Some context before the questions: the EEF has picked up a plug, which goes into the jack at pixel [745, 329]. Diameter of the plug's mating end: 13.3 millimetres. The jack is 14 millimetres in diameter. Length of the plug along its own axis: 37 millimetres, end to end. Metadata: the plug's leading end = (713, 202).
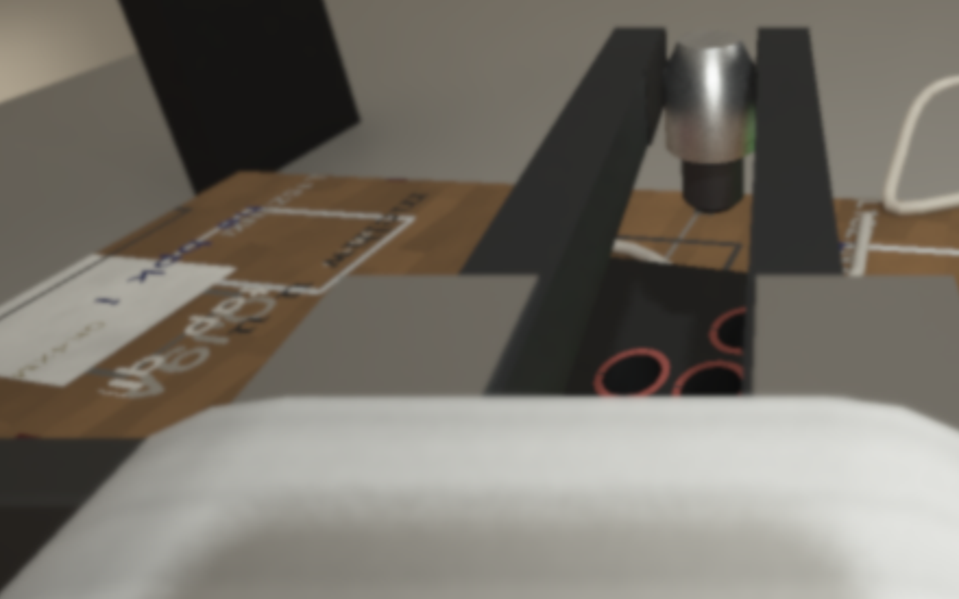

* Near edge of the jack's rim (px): (748, 348)
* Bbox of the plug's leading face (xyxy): [692, 192, 735, 213]
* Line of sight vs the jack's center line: 53°
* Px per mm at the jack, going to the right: 4.1
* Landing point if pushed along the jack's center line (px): (739, 361)

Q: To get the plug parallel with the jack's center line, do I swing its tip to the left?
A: No

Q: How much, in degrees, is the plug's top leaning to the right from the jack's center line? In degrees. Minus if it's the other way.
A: 7

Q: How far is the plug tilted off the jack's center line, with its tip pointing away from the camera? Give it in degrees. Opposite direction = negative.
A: 0

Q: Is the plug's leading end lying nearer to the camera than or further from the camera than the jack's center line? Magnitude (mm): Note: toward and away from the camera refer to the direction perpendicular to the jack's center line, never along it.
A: Nearer, 10.8 mm
